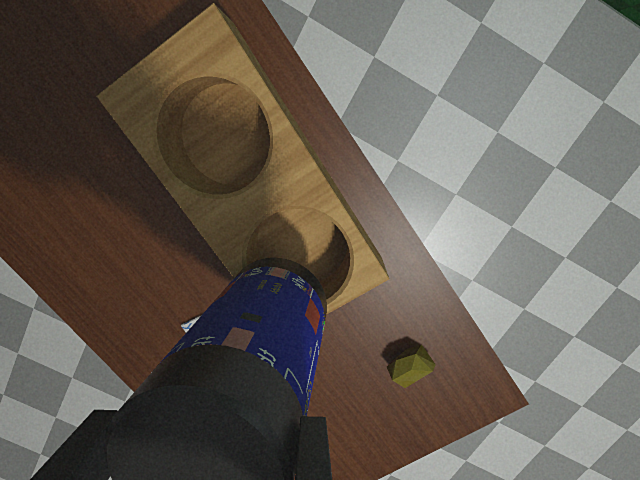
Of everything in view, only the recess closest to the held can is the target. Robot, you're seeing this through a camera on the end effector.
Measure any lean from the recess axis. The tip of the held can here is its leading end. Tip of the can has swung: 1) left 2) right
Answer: 2
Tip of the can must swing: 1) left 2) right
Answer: 1
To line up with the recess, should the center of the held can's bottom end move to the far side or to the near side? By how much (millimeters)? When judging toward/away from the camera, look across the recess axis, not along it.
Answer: near side, 25.6 mm
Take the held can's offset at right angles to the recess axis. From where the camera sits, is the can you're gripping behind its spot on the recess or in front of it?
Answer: Behind
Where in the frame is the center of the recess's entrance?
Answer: [297, 261]
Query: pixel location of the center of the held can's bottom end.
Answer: [278, 303]
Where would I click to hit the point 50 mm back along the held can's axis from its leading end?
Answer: [253, 354]
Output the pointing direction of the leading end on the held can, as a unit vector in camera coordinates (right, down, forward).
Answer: [0.11, -0.27, 0.96]
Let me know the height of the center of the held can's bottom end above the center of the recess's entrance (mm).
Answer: 3.7 mm
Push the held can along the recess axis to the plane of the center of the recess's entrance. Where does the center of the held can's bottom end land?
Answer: [279, 300]
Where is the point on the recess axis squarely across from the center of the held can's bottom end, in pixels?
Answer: [297, 263]
